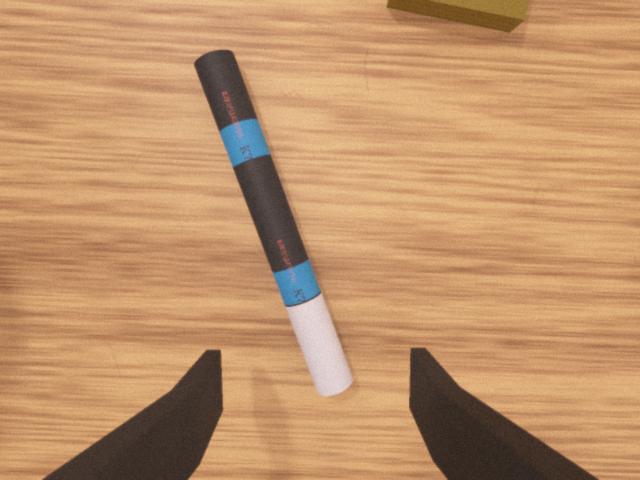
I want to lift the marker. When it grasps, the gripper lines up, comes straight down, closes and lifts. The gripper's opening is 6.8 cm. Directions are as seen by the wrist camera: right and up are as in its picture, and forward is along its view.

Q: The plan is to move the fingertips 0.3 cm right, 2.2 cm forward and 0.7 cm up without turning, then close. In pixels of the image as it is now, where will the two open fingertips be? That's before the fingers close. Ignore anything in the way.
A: (243, 344) and (405, 342)

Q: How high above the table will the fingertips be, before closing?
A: 0.8 cm

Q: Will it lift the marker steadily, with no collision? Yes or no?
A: Yes
